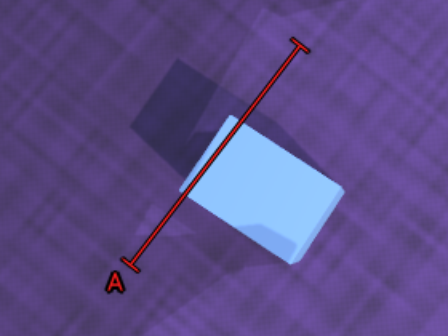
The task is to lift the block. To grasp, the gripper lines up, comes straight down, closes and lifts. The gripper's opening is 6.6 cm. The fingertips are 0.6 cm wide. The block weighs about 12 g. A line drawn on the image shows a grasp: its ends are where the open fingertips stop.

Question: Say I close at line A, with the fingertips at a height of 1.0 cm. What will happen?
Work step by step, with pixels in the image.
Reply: Open fingertips: (130, 265) and (300, 45)
Way in: clear.
The fingers overlap it by 1.2 cm from their tips.
Width at the pads: 2.0 cm
Once gripped, the pads press on it head-on.
Weight: about 12 g
Center of mass: (266, 191), 1.4 cm horizontally from the middle of where it's gripped
The pads can hold that.
Answer: It's held firmly, and lifts cleanly.
